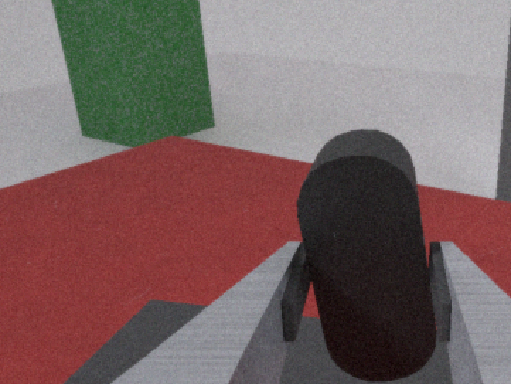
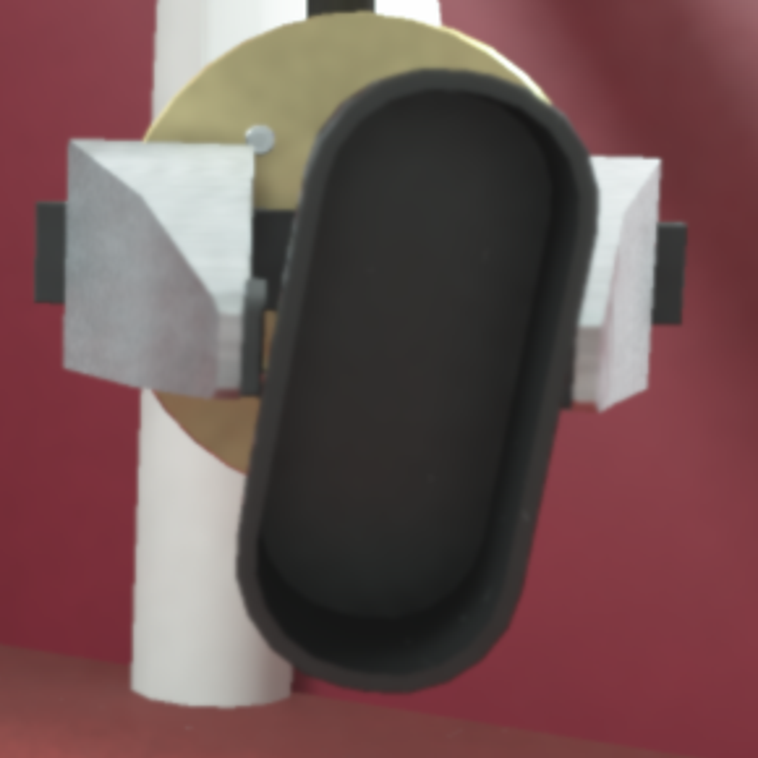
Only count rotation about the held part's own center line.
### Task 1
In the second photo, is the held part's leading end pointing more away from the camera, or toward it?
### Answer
toward

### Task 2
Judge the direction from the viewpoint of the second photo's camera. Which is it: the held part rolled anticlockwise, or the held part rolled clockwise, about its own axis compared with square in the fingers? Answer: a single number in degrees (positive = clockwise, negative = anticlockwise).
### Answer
9

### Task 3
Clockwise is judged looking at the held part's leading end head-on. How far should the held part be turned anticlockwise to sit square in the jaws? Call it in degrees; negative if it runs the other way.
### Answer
9

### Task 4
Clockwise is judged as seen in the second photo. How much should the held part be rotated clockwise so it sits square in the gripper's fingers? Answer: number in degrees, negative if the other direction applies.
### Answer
-9
